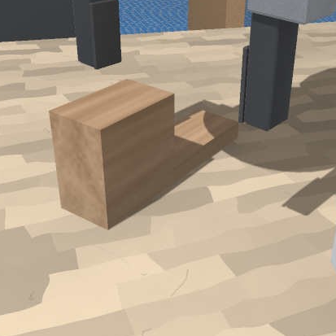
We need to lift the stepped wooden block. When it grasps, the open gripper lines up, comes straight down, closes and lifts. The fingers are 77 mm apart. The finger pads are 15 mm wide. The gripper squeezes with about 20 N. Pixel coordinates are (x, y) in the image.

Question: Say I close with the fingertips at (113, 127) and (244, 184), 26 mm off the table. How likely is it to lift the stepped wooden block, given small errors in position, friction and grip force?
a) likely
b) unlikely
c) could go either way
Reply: c
